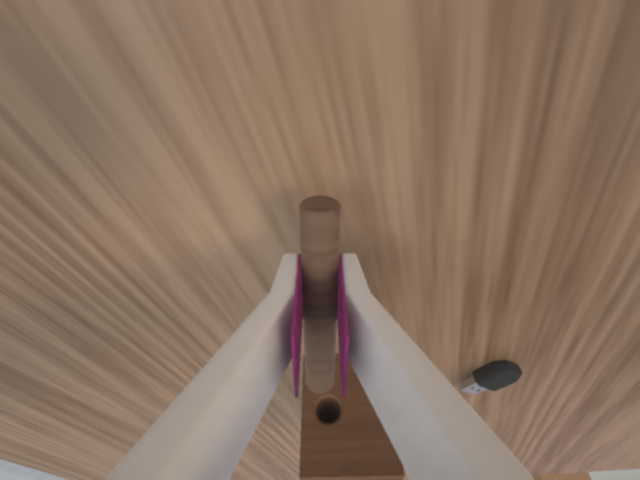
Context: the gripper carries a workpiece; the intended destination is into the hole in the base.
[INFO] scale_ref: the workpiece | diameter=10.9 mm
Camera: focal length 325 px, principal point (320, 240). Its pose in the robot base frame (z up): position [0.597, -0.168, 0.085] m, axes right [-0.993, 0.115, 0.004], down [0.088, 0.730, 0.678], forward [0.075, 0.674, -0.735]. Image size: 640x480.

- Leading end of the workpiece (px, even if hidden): (319, 381)
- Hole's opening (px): (328, 409)
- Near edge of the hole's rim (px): (329, 422)
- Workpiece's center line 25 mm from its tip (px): (319, 336)
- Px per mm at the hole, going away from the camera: 2.3
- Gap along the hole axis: 35.8 mm
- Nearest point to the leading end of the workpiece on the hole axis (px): (325, 373)
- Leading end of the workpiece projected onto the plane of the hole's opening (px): (323, 416)
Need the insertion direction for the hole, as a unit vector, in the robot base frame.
[0.07, 1.00, 0.00]
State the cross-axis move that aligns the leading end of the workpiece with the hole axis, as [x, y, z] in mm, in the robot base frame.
[-2.1, 0.1, -2.9]
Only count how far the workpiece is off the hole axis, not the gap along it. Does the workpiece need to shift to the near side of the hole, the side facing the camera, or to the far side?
far
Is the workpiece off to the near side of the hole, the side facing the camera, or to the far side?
near
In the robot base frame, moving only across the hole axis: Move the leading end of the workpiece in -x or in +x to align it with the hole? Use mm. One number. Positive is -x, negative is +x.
2.1
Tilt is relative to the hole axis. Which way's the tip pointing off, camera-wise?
Toward the camera.
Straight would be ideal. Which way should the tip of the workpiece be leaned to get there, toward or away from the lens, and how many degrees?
Away from the lens, 10°
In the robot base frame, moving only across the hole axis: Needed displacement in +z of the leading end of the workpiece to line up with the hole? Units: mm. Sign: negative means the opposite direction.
-2.9
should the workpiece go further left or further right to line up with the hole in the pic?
further right
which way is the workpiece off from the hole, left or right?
left
